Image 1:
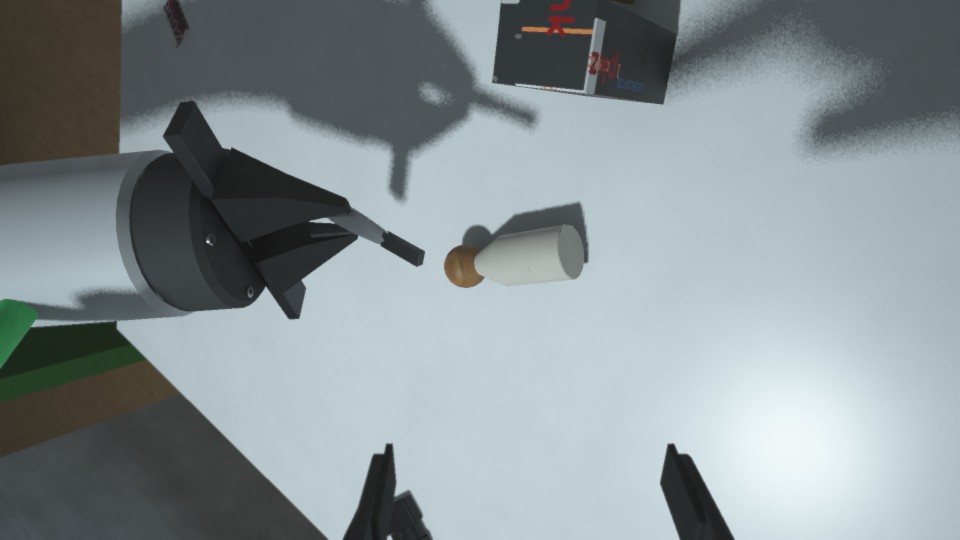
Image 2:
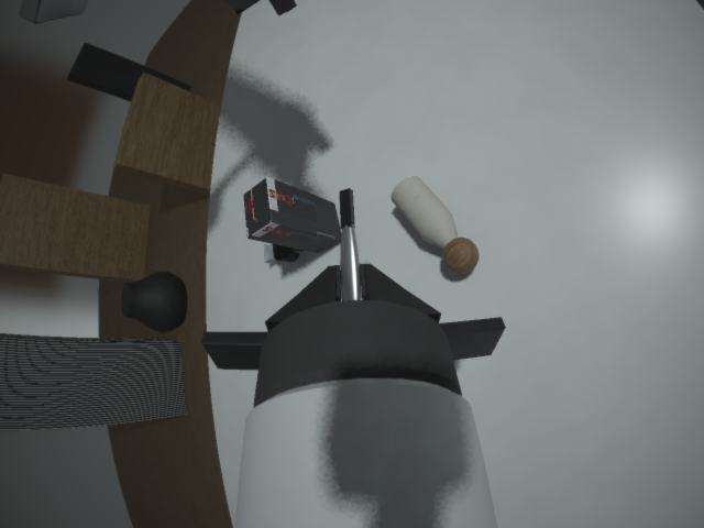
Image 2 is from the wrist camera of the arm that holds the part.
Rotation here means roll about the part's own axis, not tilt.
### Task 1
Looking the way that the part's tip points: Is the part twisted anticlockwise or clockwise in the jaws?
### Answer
Anticlockwise
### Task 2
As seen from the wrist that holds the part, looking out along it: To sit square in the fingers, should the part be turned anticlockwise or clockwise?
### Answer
Clockwise
